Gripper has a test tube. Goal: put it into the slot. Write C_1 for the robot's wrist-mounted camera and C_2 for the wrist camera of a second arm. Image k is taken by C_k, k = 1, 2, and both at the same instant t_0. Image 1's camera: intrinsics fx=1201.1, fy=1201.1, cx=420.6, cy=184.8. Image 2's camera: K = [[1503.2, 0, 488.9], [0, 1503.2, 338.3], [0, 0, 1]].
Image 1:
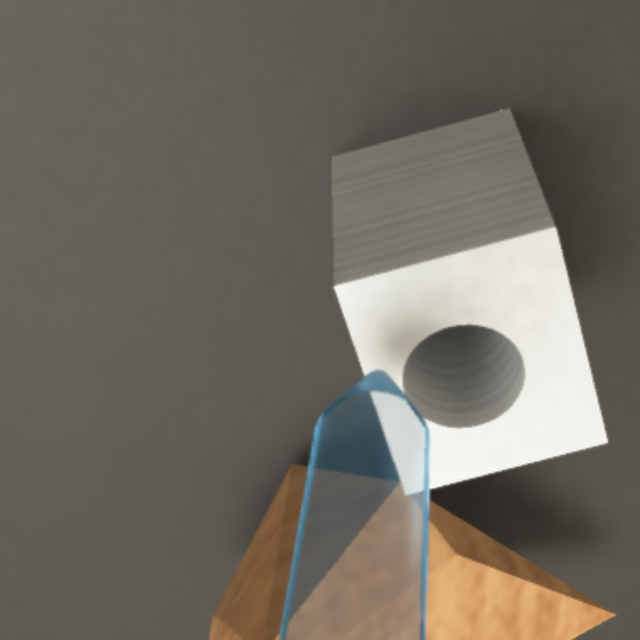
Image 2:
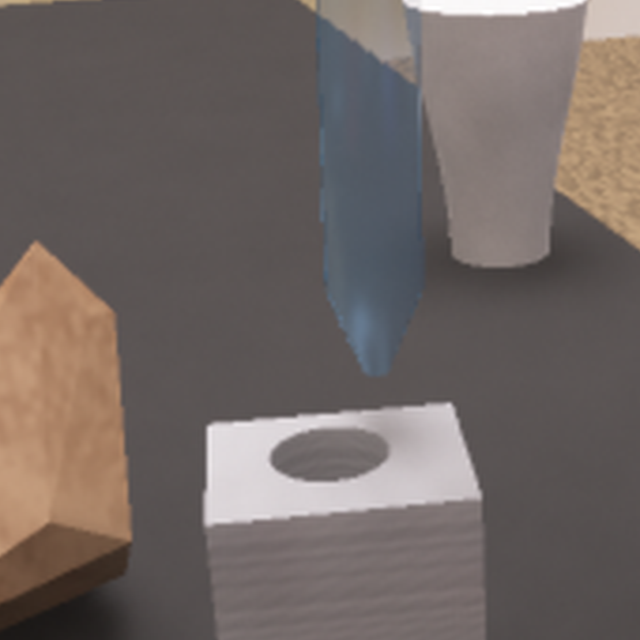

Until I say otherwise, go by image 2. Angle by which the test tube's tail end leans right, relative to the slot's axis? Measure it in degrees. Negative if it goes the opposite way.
2
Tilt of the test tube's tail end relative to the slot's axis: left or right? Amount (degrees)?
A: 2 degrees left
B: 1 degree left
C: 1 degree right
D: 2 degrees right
D
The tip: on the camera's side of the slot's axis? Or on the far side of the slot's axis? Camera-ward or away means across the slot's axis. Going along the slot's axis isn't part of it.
Far side
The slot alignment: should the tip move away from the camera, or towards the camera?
Towards
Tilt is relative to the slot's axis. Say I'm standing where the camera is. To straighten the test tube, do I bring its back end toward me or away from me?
Toward
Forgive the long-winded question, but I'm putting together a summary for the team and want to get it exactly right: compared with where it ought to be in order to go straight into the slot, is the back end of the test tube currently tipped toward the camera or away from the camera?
Away
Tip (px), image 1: (378, 381)
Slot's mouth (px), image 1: (464, 377)
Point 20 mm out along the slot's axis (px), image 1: (478, 451)
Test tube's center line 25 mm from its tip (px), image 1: (368, 481)
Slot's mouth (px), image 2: (329, 453)
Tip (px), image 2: (376, 372)
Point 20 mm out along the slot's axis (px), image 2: (322, 347)
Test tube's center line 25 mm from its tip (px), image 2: (373, 237)
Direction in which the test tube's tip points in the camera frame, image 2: [0.00, 0.95, 0.30]
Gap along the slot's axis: 8.9 mm
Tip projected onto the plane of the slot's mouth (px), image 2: (378, 417)
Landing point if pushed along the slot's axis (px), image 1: (375, 350)
